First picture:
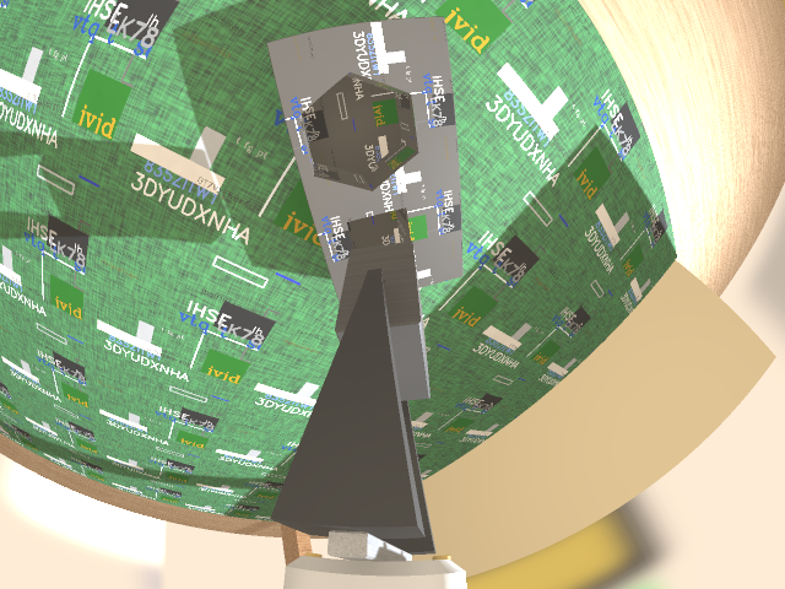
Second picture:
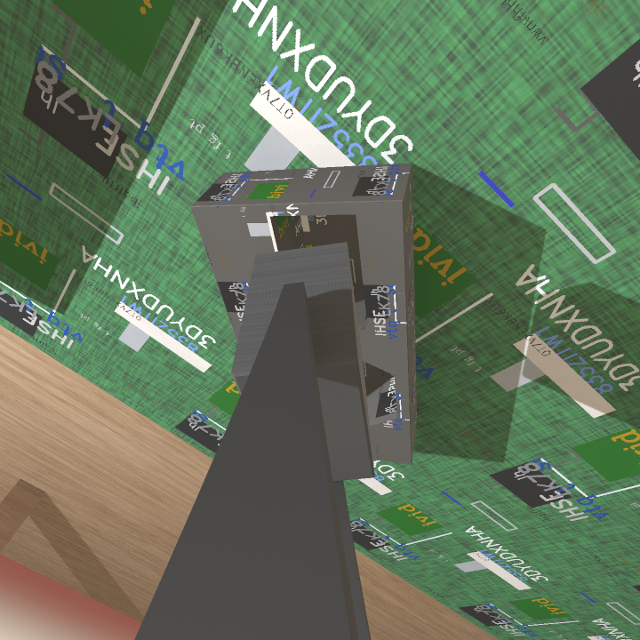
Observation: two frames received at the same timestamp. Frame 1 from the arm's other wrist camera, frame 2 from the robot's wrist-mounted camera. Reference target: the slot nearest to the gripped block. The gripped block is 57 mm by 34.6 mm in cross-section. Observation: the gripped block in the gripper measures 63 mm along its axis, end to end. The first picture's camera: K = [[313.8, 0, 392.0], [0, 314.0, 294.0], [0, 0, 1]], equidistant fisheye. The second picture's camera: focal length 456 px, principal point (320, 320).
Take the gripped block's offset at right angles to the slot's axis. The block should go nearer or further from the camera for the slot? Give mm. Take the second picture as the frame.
Further, 5 mm.

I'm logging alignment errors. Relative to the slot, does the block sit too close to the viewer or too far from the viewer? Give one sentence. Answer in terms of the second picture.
It sits too close to the viewer.

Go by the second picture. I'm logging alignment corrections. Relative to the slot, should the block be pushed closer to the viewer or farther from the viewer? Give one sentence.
It should be pushed farther from the viewer.

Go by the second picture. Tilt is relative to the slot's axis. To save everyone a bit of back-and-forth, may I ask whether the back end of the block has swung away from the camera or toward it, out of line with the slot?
Toward

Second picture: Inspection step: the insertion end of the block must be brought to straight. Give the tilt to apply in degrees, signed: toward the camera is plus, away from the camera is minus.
6°

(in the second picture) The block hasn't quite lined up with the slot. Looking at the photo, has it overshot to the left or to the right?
It has overshot to the right.

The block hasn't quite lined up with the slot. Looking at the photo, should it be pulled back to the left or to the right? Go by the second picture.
It should be pulled back to the left.

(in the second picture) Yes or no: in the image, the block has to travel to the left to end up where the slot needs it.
Yes

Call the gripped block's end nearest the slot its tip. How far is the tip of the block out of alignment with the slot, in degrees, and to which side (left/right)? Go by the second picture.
13 degrees, left

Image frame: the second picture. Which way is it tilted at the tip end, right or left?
left

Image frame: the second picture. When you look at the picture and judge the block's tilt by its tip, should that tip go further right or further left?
The tip should go further right.
